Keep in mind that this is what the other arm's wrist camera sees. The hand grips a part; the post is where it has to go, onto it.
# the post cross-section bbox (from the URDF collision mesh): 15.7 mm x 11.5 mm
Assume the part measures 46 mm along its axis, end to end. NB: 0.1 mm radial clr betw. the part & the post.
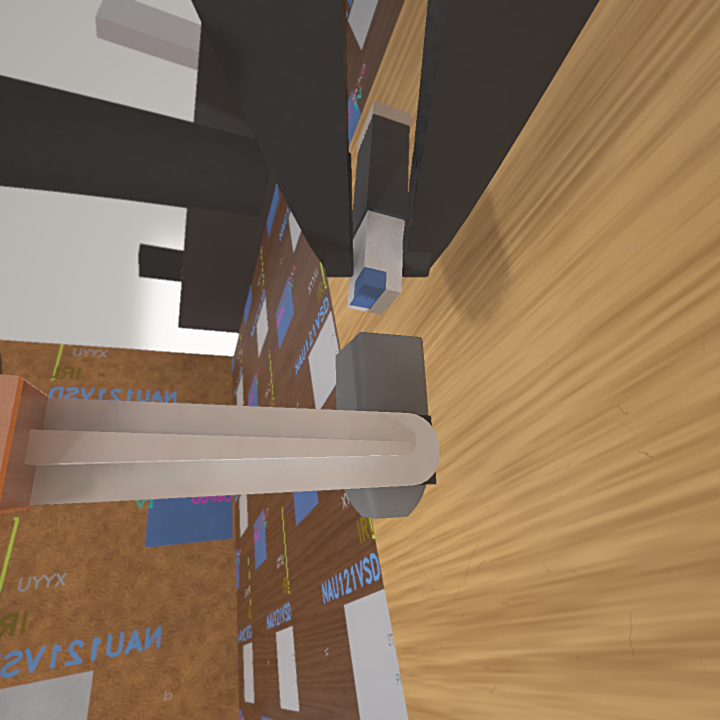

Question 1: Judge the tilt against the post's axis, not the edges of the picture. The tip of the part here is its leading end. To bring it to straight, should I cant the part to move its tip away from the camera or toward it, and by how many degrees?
Tip away from the camera, 4°
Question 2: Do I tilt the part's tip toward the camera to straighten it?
No.
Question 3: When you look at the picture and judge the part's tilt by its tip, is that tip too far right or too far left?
The tip is too far left.
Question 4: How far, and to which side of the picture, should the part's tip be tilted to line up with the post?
6° to the right
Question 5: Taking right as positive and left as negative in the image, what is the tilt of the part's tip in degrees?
-6°
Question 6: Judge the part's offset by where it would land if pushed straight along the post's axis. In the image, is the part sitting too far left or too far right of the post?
Right
